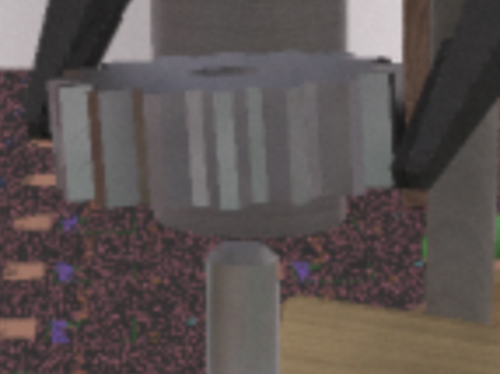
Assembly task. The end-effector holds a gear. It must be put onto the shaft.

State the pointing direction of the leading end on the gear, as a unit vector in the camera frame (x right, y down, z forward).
[0.03, 0.96, 0.26]

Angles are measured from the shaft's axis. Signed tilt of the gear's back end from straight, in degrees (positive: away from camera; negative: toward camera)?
+3°

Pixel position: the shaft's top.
(241, 245)

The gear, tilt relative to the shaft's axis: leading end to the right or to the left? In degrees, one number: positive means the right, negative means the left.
+3

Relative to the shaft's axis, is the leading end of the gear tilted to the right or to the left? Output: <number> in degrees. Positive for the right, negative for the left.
+3

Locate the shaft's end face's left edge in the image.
(218, 245)

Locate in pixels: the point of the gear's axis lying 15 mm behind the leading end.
(227, 84)

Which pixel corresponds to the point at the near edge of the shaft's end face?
(241, 250)

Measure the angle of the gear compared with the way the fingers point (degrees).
56 deg

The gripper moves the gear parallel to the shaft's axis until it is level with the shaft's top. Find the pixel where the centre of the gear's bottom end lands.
(234, 242)

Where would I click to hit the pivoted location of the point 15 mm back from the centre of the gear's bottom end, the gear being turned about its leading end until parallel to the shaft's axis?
(232, 84)

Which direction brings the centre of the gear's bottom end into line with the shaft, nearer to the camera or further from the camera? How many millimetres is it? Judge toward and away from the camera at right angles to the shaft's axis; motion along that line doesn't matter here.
Can't tell exactly from this view: somewhere between 5 mm nearer and 6 mm further. I'd look again from closer, or from another side.

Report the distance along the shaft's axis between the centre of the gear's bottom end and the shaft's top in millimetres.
10 mm

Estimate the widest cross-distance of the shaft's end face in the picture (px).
47 px

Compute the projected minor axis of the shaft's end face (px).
10 px

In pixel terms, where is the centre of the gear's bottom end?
(233, 181)
